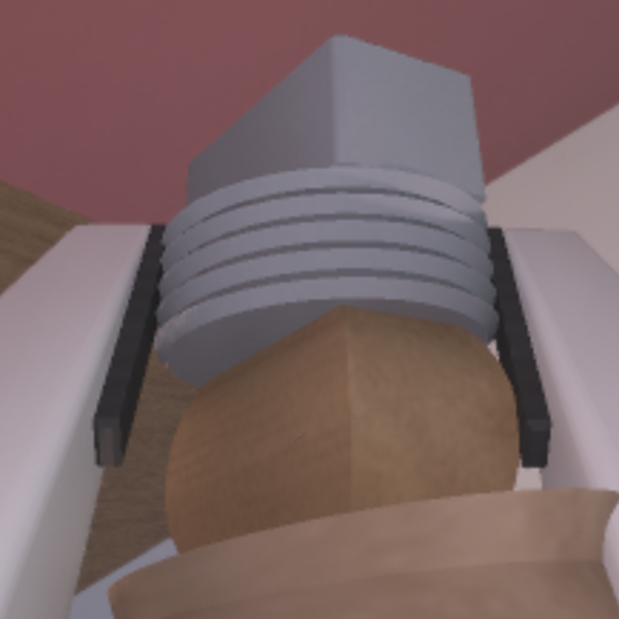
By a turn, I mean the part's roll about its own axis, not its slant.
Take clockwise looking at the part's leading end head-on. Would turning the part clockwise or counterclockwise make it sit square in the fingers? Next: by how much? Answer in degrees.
31.8° clockwise
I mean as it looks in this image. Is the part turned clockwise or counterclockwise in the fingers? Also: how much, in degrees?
31.8° clockwise
